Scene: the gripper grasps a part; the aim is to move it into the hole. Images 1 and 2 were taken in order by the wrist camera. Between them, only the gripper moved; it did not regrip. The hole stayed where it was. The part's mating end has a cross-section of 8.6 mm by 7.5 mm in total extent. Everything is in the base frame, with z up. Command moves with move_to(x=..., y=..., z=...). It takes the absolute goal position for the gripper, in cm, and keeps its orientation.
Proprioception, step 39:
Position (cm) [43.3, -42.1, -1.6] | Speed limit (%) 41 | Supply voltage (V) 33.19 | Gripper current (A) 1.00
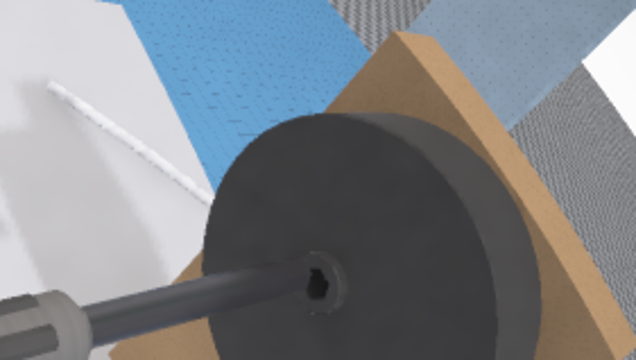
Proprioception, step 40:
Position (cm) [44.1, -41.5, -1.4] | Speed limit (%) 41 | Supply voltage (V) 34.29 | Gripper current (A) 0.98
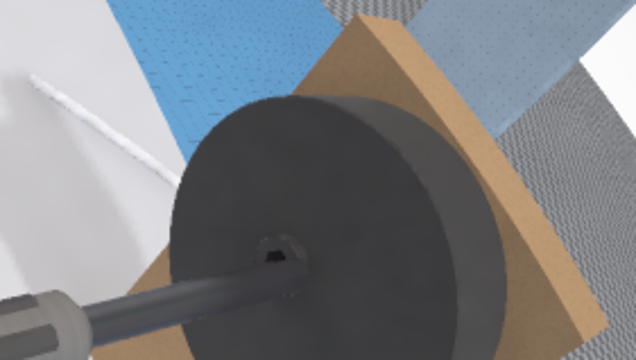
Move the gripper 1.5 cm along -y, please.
move_to(x=44.1, y=-43.0, z=-1.4)

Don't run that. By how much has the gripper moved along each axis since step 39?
[0.8, 0.6, 0.2]

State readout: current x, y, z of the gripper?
[44.1, -41.5, -1.4]
